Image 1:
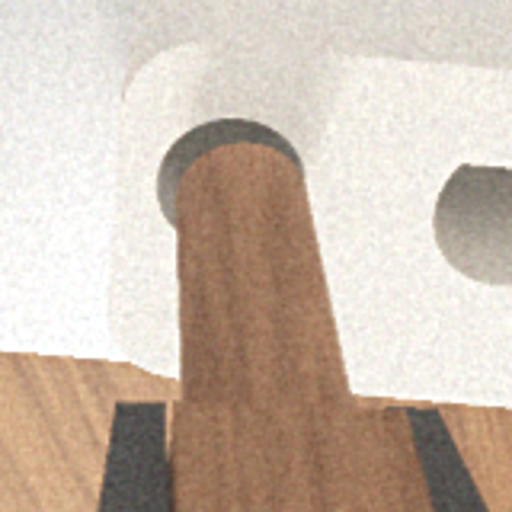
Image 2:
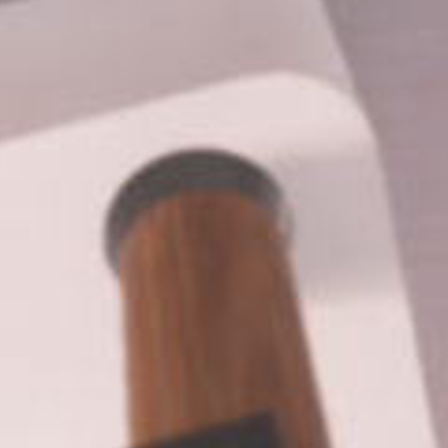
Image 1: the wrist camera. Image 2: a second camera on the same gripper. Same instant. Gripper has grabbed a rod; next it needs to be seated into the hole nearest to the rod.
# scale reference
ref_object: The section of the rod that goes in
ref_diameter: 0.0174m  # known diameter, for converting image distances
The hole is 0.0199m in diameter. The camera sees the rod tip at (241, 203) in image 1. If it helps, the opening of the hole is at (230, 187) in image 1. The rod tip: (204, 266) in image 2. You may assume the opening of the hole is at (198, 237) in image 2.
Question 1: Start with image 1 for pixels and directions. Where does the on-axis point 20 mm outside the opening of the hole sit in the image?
(233, 267)
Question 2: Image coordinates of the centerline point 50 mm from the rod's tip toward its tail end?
(272, 459)
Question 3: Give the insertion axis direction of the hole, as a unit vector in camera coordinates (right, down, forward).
[0.03, -0.58, 0.81]
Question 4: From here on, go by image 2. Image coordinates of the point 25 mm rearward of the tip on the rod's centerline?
(222, 406)
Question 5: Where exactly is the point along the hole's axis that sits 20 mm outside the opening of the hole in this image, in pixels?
(210, 332)
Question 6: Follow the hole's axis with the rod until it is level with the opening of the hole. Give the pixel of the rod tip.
(201, 247)
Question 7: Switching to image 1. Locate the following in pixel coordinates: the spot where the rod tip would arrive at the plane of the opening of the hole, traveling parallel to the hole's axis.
(240, 188)
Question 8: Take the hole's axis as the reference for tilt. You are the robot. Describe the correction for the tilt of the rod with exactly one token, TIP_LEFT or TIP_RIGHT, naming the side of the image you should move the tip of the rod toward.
TIP_RIGHT
